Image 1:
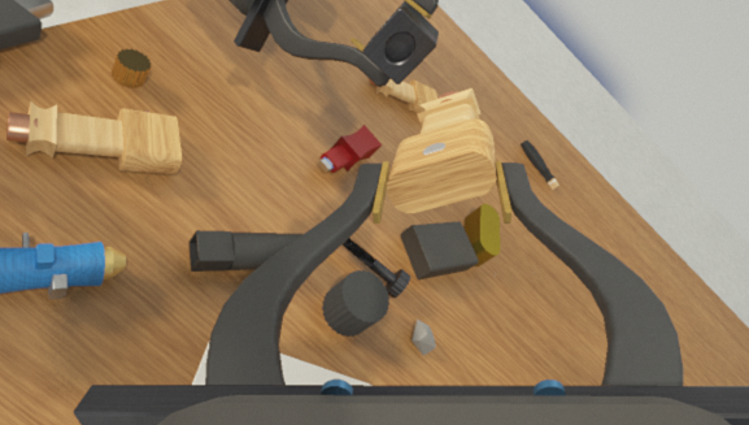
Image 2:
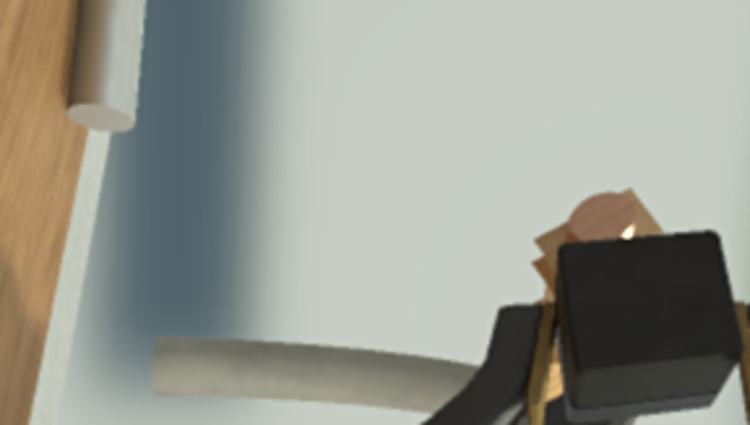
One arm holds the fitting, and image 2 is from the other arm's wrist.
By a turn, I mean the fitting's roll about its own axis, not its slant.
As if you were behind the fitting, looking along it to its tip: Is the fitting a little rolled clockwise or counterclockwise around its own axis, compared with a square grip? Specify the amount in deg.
19° counterclockwise
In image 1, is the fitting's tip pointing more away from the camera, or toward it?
away
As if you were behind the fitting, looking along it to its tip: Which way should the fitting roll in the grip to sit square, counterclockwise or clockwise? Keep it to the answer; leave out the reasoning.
clockwise
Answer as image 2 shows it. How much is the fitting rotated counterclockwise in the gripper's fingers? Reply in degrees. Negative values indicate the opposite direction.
-19
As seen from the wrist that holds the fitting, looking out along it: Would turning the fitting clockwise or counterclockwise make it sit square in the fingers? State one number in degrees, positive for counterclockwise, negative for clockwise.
-19
